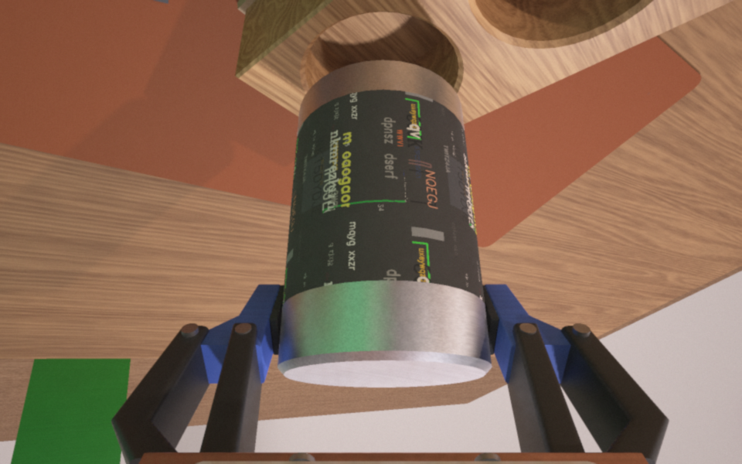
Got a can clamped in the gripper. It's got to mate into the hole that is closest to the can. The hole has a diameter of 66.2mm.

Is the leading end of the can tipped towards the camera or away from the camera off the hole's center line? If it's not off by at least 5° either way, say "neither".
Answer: neither
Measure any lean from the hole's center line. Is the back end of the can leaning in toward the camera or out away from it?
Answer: toward
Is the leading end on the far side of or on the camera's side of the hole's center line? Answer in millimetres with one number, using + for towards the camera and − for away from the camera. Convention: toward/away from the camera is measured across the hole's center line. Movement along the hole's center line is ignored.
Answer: 4.1
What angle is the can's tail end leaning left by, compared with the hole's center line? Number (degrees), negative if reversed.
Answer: -1
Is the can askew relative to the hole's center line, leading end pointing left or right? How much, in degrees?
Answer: 1° left
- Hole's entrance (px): (381, 81)
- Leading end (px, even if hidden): (380, 119)
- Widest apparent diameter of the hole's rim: 154 px
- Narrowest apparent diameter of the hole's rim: 112 px
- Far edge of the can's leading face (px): (380, 162)
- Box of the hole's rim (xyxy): [304, 16, 458, 128]
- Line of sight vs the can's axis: 50°
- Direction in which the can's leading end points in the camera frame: [0.00, -0.91, 0.42]
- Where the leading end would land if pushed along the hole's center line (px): (380, 74)
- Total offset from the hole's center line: 4.1 mm
